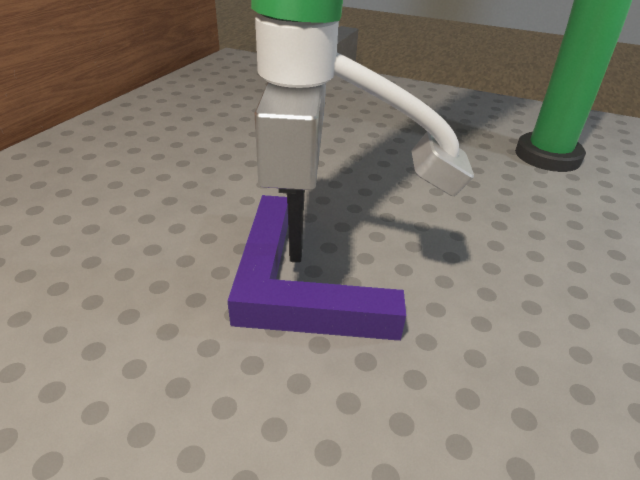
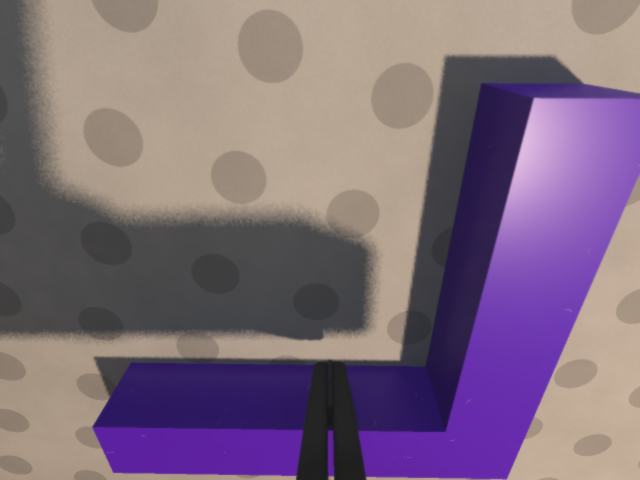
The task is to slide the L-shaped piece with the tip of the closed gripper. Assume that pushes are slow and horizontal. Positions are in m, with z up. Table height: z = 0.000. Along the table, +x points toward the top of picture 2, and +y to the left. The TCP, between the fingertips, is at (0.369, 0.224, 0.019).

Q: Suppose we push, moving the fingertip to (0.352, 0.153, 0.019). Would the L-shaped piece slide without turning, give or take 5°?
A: Yes
